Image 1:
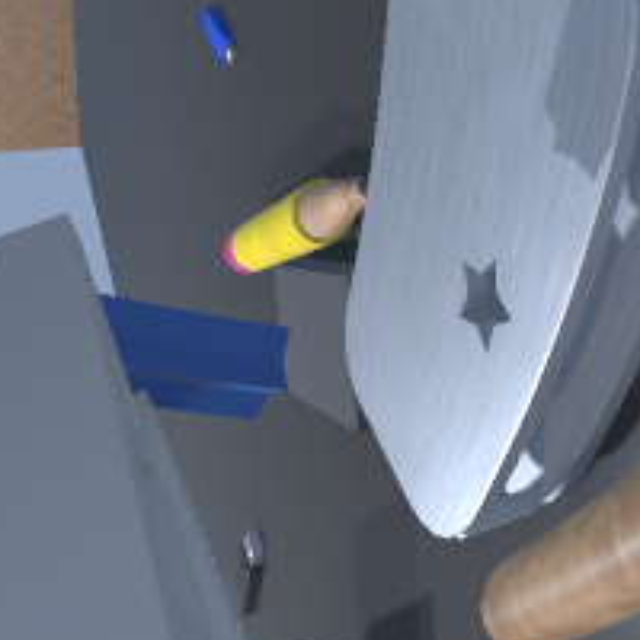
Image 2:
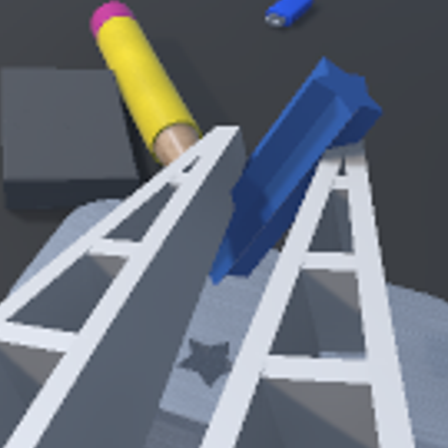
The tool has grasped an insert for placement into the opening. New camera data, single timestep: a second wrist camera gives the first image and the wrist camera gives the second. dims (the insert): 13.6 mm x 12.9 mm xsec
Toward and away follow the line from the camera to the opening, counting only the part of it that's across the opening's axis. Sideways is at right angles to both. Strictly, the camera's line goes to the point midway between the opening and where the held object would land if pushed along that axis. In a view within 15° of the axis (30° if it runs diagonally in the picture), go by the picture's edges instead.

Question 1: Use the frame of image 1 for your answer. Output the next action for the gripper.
Tilt the insert's rear end 15 degrees toward the bottom of the picture and 14 degrees away from the viewer, pivoting on its tip. Shift the insert 2.5 mm toward the top of the picture and 1.7 mm away from the viewer. Then push it straight in.
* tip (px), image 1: (266, 368)
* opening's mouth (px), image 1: (482, 302)
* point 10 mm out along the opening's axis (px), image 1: (425, 317)
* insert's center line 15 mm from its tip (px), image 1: (163, 352)
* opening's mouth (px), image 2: (209, 361)
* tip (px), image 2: (215, 258)
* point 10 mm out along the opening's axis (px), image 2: (212, 332)
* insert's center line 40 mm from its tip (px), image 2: (322, 120)
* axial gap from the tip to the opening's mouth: 35.0 mm
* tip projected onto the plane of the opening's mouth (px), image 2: (202, 369)
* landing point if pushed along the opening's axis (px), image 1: (491, 317)
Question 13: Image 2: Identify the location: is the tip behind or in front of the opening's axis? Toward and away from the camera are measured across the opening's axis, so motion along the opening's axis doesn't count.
in front
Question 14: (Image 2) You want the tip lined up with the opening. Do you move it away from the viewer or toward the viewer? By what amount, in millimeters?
away, 2.8 mm
